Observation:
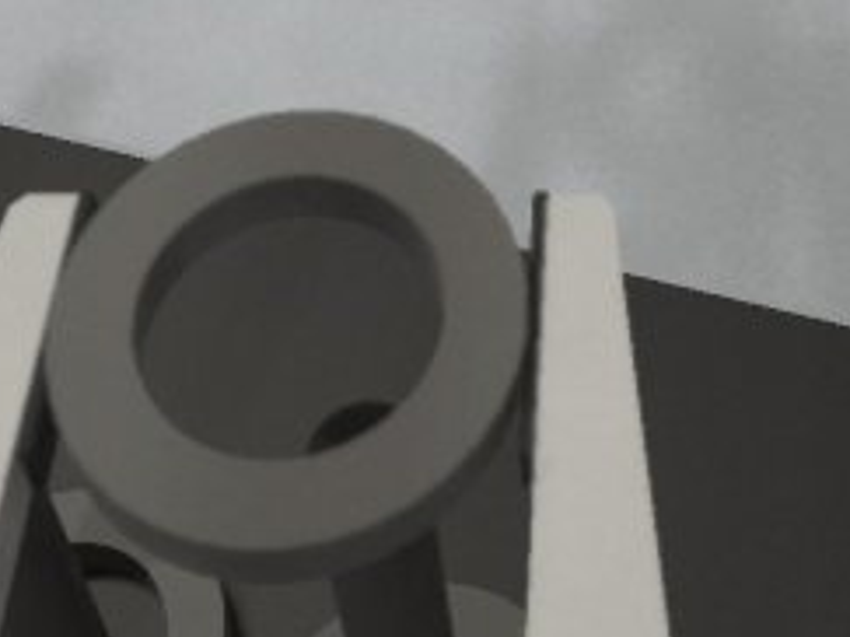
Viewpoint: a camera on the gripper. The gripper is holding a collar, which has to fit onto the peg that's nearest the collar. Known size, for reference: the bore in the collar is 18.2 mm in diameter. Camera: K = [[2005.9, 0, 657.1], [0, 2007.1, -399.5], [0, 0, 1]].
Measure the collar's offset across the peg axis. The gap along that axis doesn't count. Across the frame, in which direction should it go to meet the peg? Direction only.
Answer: right
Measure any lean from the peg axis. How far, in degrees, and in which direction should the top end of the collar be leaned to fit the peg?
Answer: 2° to the left
